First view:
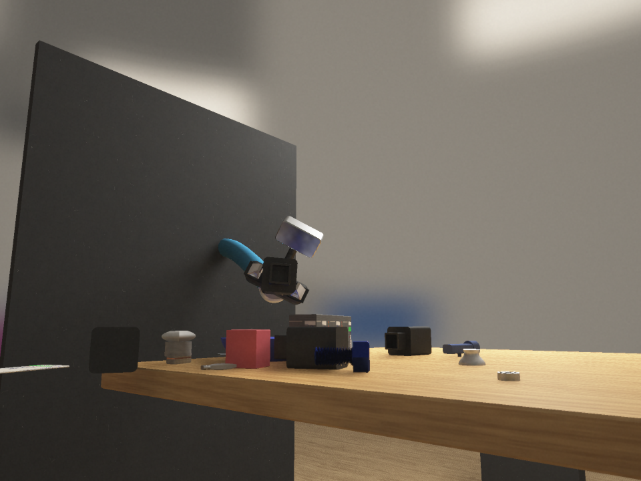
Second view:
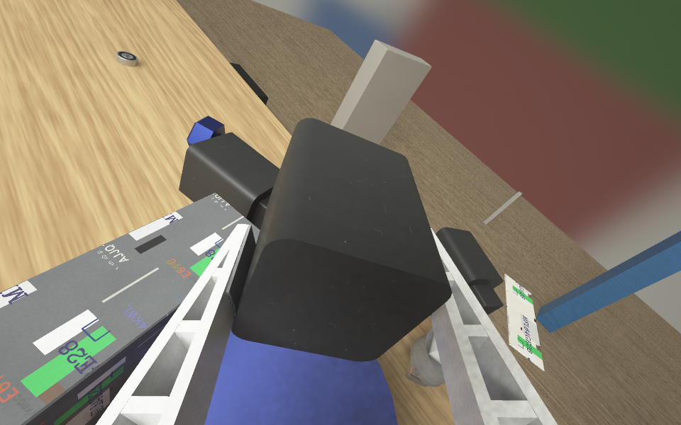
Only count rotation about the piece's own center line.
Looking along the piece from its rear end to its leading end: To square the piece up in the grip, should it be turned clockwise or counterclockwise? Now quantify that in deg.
Counterclockwise, 22°
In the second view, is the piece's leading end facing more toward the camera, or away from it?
Away
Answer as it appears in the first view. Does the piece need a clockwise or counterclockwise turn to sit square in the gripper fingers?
Clockwise
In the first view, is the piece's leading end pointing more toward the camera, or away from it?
Toward
